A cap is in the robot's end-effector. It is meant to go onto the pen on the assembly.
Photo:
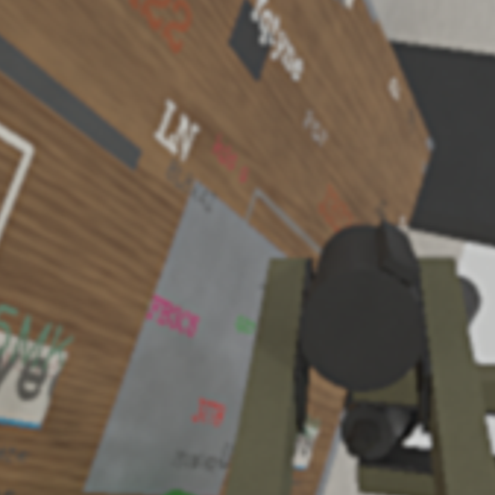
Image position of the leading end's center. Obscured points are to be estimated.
(362, 267)

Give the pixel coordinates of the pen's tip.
(355, 449)

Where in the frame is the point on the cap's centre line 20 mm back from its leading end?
(362, 294)

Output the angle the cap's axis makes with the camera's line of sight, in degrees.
11

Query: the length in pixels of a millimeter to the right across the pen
5.3

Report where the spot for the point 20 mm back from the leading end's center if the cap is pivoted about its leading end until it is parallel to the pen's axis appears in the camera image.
(326, 294)

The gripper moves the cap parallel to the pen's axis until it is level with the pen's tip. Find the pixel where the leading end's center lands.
(367, 263)

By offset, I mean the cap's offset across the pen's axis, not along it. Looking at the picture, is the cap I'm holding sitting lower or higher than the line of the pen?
higher

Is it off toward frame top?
Yes

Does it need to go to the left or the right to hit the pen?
left
